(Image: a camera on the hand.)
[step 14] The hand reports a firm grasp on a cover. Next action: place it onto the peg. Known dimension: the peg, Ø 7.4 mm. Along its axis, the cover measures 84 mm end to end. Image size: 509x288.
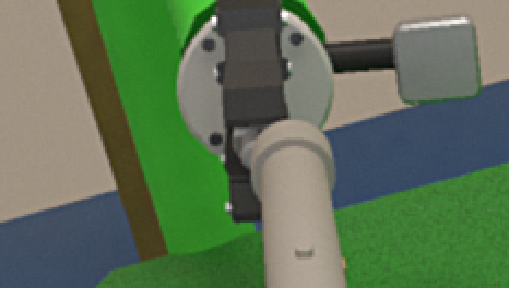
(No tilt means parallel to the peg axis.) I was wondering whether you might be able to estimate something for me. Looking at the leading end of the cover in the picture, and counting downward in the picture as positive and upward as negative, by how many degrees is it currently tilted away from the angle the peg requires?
-12°
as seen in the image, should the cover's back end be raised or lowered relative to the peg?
it should be raised.
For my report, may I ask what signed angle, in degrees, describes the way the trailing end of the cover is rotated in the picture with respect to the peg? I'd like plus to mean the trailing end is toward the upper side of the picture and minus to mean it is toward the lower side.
-12°
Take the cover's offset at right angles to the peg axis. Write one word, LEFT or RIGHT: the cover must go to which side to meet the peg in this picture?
LEFT
